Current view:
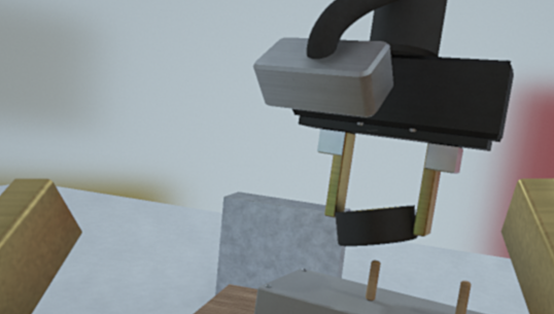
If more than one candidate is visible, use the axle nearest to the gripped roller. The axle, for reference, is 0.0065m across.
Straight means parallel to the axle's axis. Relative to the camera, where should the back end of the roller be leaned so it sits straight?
Toward the camera

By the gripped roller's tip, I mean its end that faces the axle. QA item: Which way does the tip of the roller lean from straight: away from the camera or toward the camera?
The tip leans 5° toward the camera.

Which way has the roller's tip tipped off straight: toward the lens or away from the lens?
Toward the lens, by 5°.

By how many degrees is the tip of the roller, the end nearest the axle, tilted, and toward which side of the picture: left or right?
15° to the right

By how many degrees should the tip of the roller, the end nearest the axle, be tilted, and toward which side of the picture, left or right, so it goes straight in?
15° to the left

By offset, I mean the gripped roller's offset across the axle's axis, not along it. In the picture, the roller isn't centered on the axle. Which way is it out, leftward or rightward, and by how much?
Leftward, 1.1 mm

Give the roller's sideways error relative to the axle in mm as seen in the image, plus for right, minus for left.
-1.1 mm

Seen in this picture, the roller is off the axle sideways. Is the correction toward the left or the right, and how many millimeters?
Toward the right, 1.1 mm
